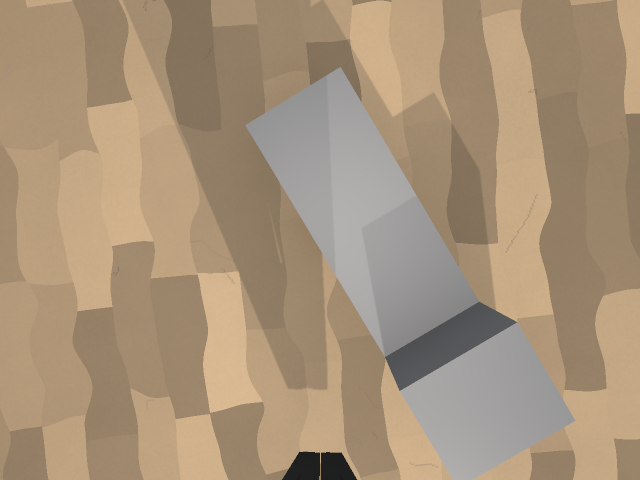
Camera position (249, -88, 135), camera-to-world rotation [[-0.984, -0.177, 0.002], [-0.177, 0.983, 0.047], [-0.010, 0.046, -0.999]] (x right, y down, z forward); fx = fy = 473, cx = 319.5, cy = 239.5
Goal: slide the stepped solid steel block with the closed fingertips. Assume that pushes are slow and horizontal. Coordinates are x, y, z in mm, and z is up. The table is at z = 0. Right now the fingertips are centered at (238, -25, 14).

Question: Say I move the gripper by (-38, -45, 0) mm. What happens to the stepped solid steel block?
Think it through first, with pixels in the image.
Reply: The push goes from (320, 462) to (495, 321).
In the image, it goes mostly right.
The center of mass is at (404, 284).
The push's line passes below the center of mass.
Pushing right, below the center of mass, turns it counterclockwise.
Answer: It slides, and turns counterclockwise by about 40° (seen from above).

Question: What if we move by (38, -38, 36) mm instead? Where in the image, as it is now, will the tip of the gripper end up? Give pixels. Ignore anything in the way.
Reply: (148, 324)

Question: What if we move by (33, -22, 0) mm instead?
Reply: (209, 360)
